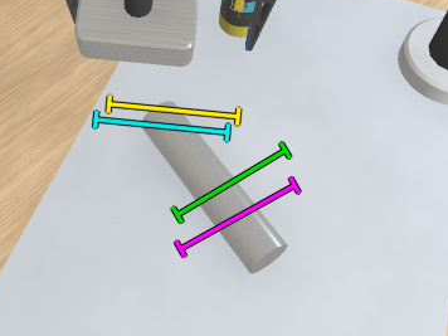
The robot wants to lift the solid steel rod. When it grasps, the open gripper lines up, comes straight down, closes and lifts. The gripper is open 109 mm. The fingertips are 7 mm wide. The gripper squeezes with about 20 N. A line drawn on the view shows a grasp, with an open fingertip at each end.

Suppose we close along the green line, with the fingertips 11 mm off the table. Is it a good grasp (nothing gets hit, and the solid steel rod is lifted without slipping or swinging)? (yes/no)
yes
